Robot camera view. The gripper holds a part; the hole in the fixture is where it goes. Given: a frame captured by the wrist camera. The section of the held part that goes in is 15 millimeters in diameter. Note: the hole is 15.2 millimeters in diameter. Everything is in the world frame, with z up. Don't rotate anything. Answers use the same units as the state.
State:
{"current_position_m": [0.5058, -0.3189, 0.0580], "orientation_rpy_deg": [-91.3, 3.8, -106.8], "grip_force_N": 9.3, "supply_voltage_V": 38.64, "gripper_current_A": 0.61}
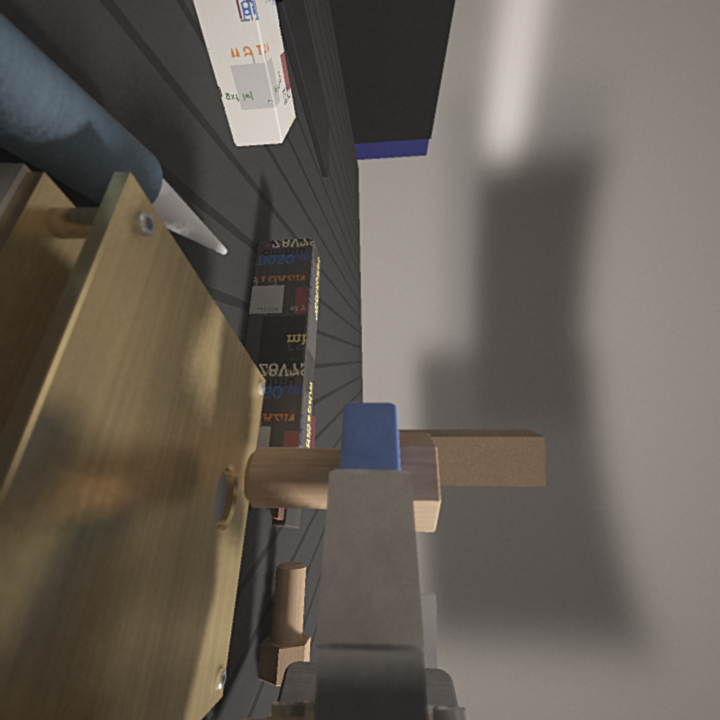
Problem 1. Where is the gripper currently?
[0.5058, -0.3189, 0.0580]

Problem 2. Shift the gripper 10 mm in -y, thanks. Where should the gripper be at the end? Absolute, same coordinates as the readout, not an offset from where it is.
[0.5058, -0.3289, 0.0580]
